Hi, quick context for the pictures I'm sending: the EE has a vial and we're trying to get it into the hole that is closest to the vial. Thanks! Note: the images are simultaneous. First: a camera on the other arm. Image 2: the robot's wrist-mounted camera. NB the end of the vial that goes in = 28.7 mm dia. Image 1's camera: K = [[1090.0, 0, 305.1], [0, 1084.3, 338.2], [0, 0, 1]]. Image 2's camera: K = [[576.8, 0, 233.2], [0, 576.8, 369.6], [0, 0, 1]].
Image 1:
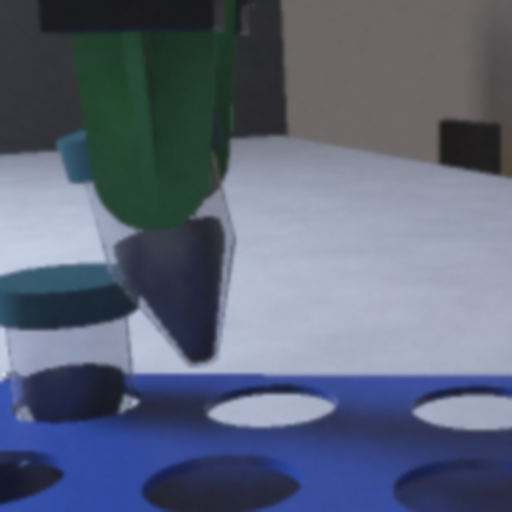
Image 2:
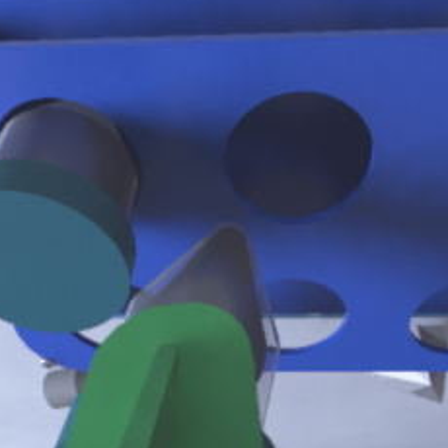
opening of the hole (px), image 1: (271, 404)
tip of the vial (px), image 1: (203, 362)
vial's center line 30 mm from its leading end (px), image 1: (167, 236)
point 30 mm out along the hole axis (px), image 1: (264, 279)
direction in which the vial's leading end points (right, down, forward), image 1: [0.23, 0.93, 0.30]
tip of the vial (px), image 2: (232, 234)
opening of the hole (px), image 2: (297, 164)
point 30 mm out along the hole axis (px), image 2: (303, 264)
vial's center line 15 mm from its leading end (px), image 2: (216, 290)
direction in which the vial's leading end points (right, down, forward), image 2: [0.20, -0.83, 0.51]
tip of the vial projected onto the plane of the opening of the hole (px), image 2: (234, 197)
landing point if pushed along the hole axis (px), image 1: (206, 414)
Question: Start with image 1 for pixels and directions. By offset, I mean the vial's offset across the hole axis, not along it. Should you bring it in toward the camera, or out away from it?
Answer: Out away from it
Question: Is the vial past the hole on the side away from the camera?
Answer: No
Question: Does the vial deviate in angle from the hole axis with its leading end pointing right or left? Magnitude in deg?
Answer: right, 11°
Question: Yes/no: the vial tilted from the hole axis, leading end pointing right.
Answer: yes
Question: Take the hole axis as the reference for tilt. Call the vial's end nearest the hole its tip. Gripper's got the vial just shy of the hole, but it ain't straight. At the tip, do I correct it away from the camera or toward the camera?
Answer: Toward
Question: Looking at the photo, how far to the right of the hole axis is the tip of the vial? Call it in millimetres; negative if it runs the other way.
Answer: -15
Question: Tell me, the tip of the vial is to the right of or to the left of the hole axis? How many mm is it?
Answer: left, 15 mm
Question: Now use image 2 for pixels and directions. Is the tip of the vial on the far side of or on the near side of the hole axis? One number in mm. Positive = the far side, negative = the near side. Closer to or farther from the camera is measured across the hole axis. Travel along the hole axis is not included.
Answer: +8
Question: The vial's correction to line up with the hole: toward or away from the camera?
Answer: Toward
